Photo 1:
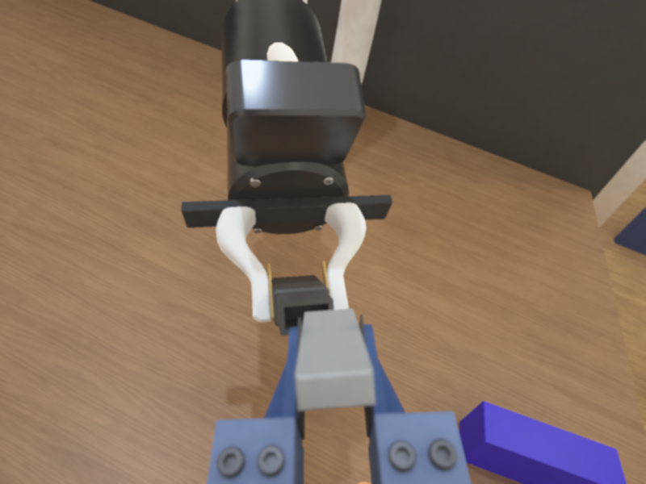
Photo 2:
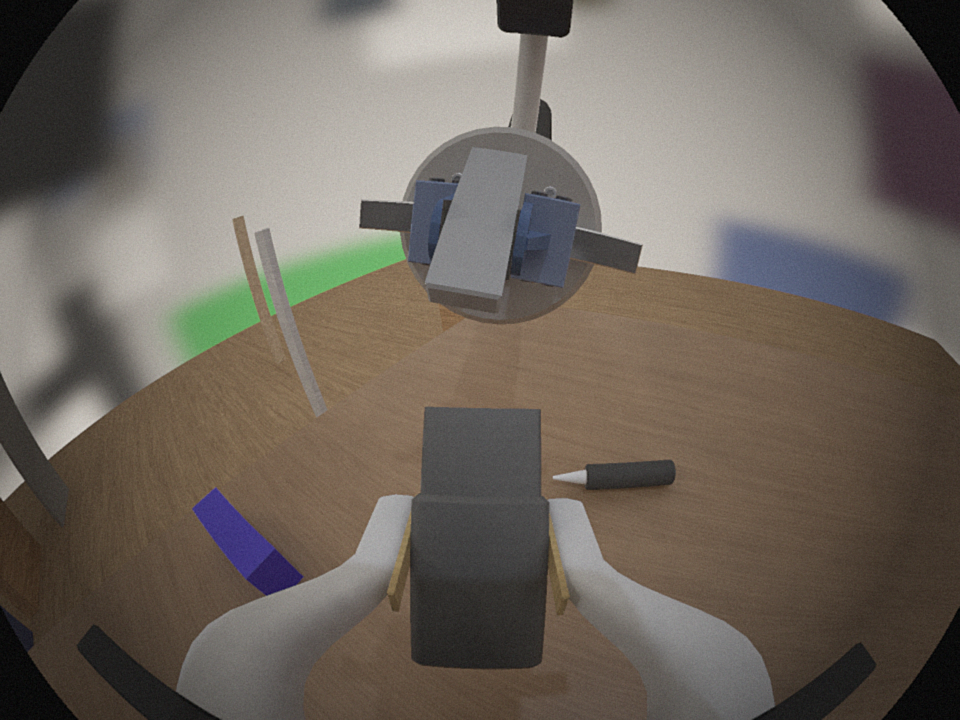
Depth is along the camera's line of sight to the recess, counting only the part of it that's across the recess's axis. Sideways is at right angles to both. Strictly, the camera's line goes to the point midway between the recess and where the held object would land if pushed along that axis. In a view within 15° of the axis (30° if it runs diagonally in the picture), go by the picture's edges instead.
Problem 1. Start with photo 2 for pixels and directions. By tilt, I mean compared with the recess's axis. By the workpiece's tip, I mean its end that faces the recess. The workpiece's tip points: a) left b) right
a
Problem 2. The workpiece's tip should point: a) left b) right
b
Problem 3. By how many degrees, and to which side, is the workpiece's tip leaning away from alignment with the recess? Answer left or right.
9 degrees, left
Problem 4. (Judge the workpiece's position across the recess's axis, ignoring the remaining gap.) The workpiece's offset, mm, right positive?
-4.9 mm
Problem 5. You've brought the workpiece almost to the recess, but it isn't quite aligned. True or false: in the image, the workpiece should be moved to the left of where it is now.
False
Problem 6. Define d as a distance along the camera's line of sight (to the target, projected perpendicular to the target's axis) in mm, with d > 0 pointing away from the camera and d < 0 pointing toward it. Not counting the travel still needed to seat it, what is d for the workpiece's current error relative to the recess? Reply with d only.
-4.0
